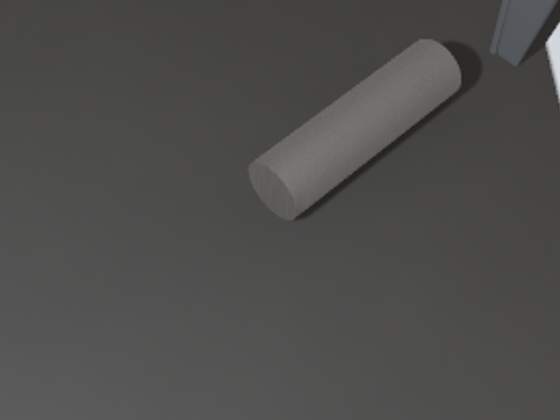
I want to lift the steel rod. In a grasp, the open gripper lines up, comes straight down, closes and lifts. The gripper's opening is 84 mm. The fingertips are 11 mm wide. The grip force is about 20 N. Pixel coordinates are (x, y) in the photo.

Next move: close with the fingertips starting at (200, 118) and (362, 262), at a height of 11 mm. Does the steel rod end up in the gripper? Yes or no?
Yes
